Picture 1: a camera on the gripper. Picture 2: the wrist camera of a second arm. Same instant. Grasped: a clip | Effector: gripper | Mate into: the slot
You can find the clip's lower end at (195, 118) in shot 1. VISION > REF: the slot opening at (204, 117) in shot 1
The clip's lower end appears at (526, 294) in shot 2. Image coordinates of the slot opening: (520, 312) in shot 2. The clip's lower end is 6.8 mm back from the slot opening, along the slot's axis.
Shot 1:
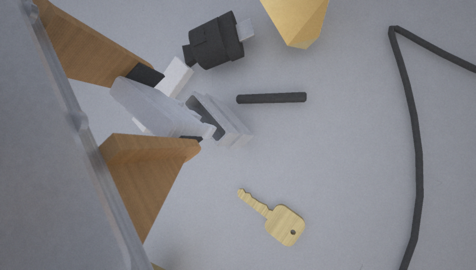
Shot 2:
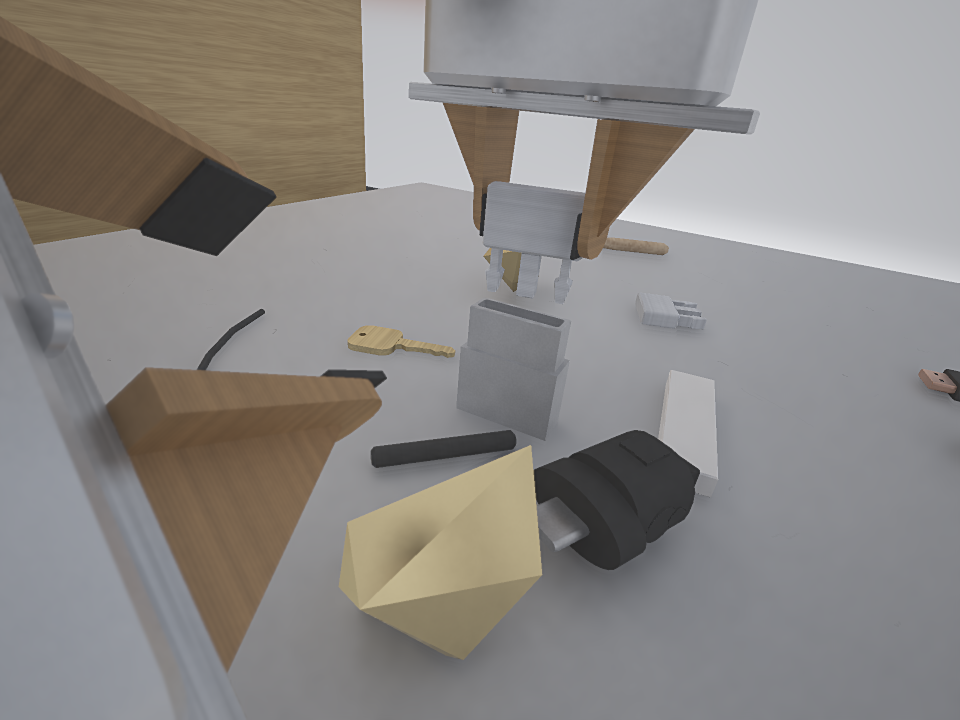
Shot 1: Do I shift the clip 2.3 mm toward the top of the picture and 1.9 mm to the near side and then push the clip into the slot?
Not yet. Turn the clip 12° clockwise, as seen from its tail end. Then make that move, and guide it straight in.
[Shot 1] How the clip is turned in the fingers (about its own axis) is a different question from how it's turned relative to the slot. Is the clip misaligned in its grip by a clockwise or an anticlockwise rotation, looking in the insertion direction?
Anticlockwise
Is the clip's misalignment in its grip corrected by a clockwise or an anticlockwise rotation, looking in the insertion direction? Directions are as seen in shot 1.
Clockwise
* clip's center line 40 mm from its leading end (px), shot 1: (139, 107)
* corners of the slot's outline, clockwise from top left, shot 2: (476, 305), (485, 299), (565, 320), (558, 327)
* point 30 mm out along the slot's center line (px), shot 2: (530, 237)
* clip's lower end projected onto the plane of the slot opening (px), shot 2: (524, 310)
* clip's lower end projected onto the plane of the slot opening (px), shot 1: (201, 120)
